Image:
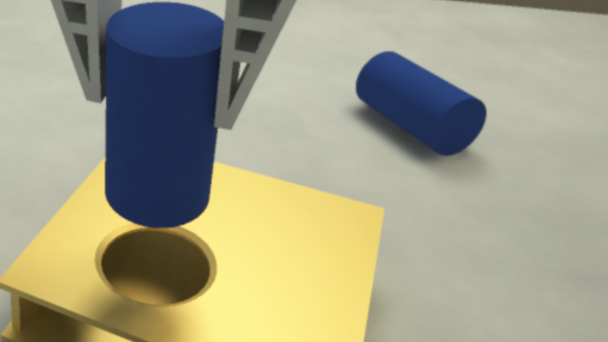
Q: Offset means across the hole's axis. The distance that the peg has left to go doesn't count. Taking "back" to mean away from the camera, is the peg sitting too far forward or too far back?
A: too far forward
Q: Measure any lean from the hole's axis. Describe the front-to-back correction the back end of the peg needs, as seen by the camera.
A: Leaning away from the camera
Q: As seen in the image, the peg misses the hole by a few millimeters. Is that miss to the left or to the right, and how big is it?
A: To the left, 1 mm
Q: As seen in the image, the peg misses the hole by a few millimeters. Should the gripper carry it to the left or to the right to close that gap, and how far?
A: To the right, 1 mm
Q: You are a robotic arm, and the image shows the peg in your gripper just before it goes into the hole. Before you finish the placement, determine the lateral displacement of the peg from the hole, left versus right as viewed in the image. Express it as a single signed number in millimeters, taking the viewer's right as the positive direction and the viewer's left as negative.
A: -1 mm
